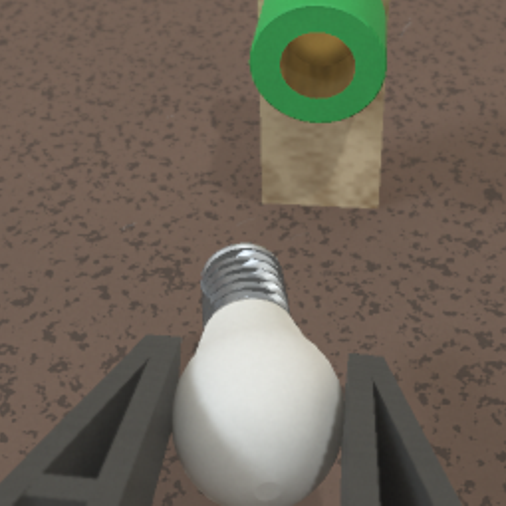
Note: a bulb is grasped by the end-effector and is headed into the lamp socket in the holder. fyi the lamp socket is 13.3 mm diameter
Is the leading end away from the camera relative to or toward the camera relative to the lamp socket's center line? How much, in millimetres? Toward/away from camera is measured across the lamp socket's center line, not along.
away, 14.3 mm
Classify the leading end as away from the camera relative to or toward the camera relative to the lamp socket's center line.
away
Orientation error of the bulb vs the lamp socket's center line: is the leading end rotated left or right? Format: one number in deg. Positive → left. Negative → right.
12
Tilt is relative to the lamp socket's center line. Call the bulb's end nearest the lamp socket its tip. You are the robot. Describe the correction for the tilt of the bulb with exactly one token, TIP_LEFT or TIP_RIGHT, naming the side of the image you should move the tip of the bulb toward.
TIP_RIGHT
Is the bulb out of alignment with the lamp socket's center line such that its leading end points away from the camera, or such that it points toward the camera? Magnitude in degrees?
away, 4 degrees
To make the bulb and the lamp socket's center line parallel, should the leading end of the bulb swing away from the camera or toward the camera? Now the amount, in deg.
toward, 4 degrees
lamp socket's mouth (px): (317,66)
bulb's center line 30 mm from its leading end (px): (262,450)
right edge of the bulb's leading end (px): (280,275)
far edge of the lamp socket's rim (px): (312,98)
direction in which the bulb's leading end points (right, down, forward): [-0.14, -0.42, 0.90]
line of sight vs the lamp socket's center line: 29 degrees
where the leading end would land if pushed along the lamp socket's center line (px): (269,127)
